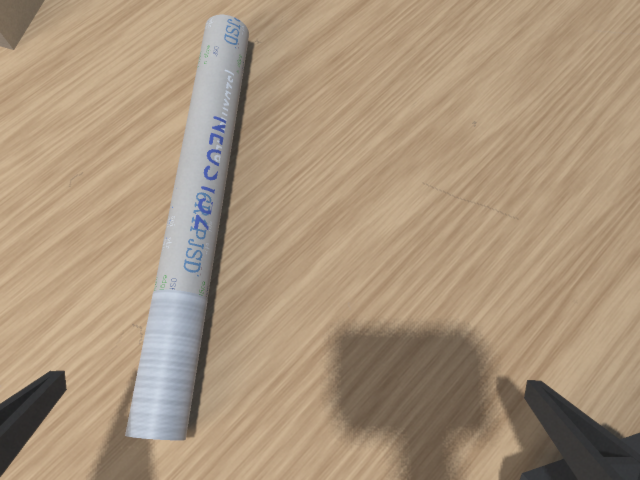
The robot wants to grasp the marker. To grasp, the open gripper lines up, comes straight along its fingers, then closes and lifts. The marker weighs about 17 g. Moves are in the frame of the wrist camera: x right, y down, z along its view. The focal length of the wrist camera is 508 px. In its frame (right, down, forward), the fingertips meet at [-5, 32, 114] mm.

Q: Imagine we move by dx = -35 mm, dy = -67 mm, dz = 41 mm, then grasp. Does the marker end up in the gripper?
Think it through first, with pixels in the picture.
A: Open fingertips: [19, 121] and [359, 133]
Their height above the table: 24 mm
Way in: clear.
Between the pads: nothing. They close 8 mm short of it.
Answer: No
